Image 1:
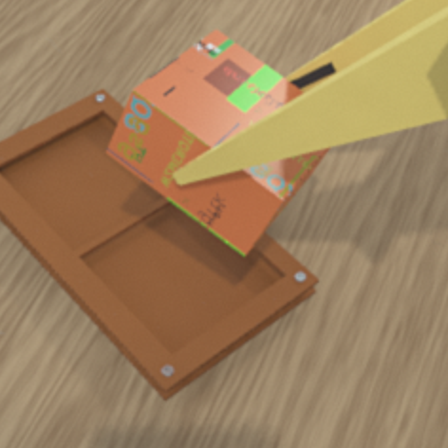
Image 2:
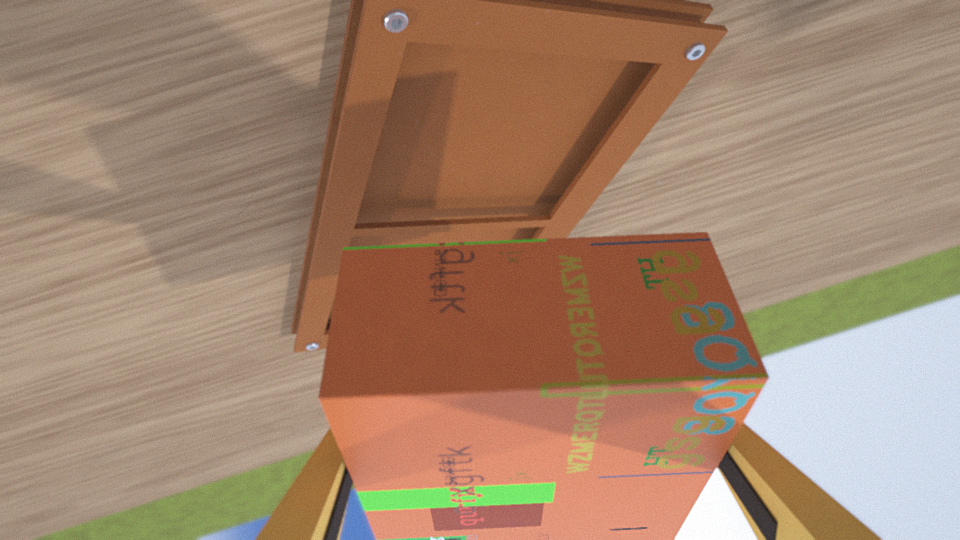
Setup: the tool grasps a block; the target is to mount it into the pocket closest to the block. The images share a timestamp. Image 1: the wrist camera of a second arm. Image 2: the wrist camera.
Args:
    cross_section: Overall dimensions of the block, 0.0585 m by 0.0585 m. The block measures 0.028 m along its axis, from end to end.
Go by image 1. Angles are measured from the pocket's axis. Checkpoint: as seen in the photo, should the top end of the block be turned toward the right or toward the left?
left

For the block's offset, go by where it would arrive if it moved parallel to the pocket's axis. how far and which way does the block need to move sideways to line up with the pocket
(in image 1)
9.5 mm left

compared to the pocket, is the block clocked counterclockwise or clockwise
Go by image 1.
counterclockwise

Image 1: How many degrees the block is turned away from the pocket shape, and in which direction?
18.6° counterclockwise

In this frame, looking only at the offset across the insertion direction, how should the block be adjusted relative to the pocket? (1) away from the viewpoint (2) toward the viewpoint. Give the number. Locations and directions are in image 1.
2

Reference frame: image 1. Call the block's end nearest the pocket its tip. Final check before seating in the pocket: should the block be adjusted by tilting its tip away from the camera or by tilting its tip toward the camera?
It should be adjusted by tilting its tip 5.1° away from the camera.
